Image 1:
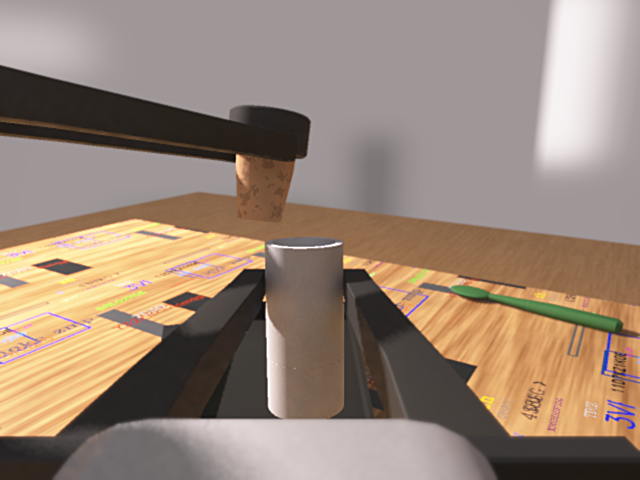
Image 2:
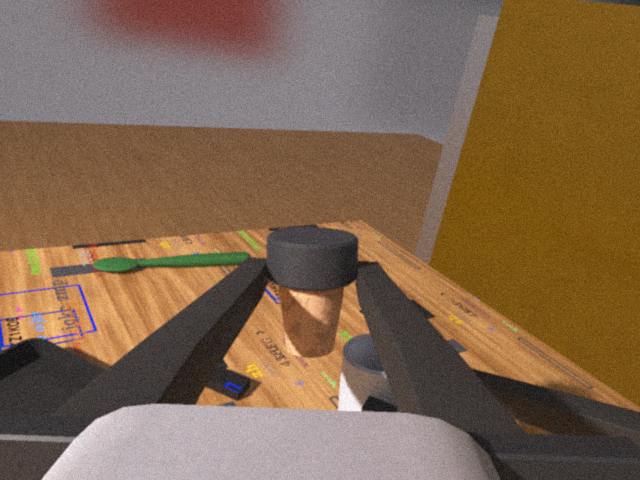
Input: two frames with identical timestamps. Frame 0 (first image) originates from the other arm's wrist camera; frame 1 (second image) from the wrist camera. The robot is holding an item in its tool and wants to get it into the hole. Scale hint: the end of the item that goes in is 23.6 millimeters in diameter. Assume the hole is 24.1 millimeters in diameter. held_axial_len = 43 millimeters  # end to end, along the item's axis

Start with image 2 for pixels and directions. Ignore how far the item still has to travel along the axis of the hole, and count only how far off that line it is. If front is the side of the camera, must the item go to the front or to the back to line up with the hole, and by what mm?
To the back, 10 mm.
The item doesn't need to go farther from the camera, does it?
Yes, it does.
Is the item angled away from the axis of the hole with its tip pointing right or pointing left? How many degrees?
2.1° right
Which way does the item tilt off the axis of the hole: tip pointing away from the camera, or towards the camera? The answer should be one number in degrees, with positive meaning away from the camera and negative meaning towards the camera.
-8.6
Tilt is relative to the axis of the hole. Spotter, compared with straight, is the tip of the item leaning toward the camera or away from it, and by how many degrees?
Toward the camera, 8.6°
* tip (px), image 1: (259, 220)
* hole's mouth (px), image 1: (304, 242)
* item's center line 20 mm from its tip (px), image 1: (264, 171)
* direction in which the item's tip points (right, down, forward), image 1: [-0.12, 0.99, 0.05]
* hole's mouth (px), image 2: (379, 353)
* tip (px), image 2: (310, 347)
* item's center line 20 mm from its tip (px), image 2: (311, 296)
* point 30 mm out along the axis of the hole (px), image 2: (386, 285)
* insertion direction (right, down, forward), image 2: [-0.05, 0.93, 0.36]
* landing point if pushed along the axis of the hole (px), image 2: (309, 361)
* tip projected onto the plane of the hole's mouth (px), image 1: (259, 235)
